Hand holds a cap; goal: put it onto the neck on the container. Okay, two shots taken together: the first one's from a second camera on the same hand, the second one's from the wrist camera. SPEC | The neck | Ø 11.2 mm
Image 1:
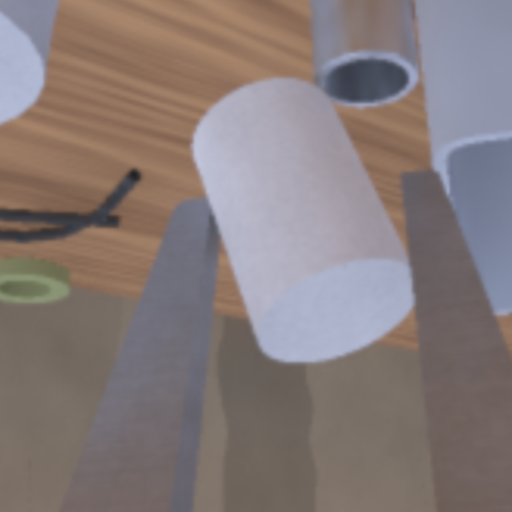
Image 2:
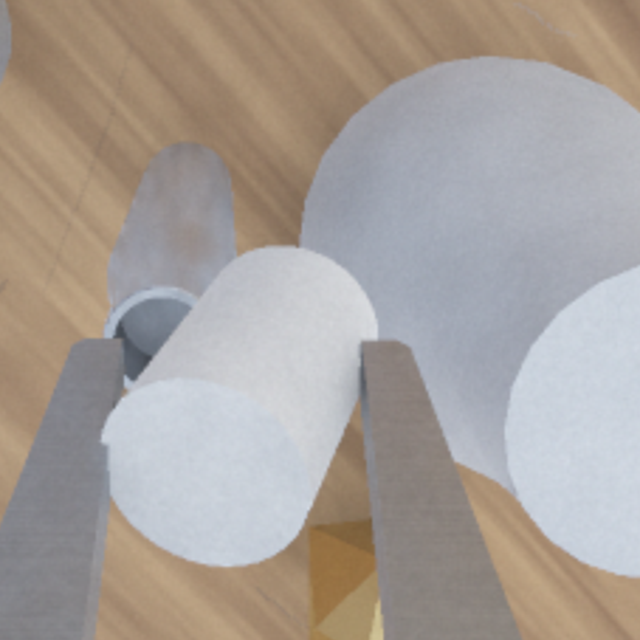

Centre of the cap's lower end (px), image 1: (263, 132)
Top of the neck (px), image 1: (366, 81)
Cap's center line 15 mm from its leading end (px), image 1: (308, 237)
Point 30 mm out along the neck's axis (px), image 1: (389, 361)
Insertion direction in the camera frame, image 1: [-0.05, -0.90, 0.43]
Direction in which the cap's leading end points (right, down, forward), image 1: [-0.33, -0.72, 0.61]
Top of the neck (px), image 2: (162, 344)
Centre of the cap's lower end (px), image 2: (290, 327)
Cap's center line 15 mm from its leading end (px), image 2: (240, 411)
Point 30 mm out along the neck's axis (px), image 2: (142, 472)
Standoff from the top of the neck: 3.2 mm
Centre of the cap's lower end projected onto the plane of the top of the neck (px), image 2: (288, 317)
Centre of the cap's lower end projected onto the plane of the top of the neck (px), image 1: (263, 106)
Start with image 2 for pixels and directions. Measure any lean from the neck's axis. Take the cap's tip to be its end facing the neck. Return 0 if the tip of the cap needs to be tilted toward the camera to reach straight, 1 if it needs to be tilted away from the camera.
1
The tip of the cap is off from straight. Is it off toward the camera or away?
toward
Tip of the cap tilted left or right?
Right
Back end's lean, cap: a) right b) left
b
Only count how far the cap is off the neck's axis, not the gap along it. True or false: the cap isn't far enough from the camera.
True
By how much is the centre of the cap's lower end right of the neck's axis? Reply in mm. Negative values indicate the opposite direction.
11.7
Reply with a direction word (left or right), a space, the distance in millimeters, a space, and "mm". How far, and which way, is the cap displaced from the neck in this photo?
right 11.7 mm
